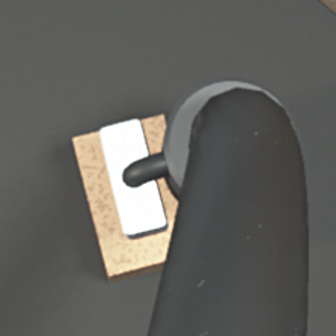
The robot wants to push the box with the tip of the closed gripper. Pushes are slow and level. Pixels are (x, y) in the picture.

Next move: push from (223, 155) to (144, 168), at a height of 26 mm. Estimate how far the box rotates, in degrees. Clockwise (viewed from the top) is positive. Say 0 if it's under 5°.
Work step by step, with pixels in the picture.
In the picture, it goes mostly left.
The center of mass is at (135, 202).
The push's line passes above the center of mass.
Pushing left, above the center of mass, turns it counterclockwise.
Answer: -12
